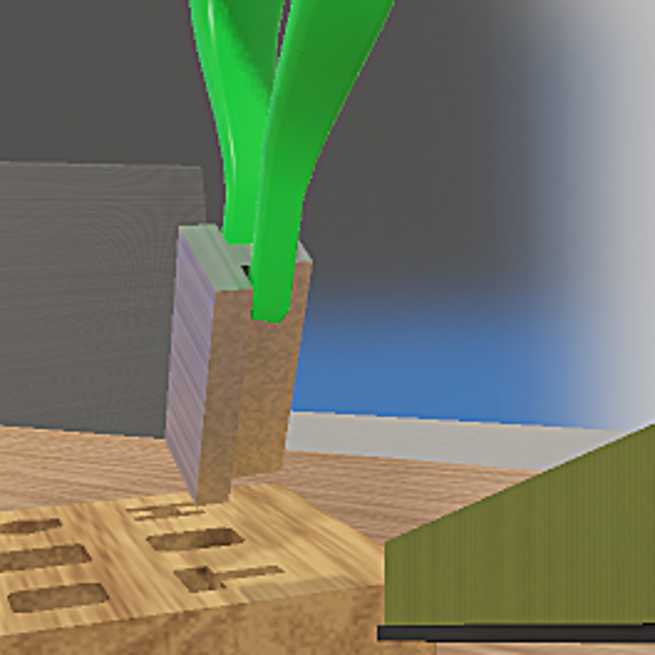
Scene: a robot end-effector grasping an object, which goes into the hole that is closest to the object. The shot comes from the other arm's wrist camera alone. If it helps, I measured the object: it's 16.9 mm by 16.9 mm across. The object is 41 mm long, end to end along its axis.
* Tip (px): [228, 466]
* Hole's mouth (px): [231, 575]
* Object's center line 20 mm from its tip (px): [239, 370]
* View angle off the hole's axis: 76°
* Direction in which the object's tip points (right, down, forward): [-0.20, 0.68, 0.71]
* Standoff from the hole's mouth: 18 mm
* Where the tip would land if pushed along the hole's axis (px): [237, 571]
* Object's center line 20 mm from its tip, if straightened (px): [218, 346]

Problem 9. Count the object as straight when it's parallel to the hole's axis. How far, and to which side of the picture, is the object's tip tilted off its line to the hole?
8° to the left

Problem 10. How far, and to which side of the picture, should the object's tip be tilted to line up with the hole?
8° to the right

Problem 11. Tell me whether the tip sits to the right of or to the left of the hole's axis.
Right

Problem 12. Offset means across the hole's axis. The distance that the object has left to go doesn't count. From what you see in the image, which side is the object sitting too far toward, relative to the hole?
The right

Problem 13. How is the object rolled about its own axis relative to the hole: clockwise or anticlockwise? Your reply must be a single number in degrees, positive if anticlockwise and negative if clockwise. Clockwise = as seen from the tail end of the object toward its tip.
+6

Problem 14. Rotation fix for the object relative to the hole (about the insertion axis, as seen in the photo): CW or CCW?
CW

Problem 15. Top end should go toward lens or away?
away

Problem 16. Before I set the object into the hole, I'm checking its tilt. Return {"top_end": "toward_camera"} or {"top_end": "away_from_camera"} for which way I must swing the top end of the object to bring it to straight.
{"top_end": "away_from_camera"}
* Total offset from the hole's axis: 2 mm
